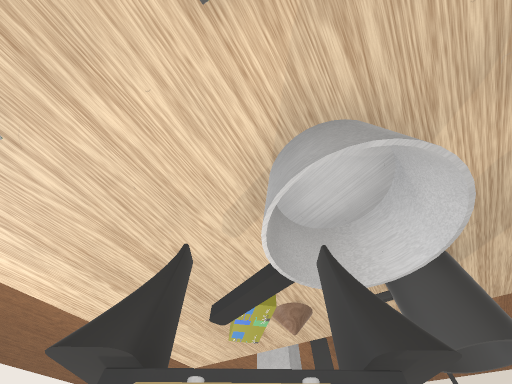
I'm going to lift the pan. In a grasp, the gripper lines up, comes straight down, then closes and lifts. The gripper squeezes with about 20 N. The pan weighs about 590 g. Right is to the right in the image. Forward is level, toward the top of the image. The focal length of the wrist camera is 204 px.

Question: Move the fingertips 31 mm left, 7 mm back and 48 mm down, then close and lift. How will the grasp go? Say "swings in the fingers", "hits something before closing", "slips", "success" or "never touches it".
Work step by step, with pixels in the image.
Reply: Open fingertips: [170, 210] and [263, 211]
Their height above the table: 44 mm
Way in: a finger hits the pan at [264, 241].
Answer: hits something before closing
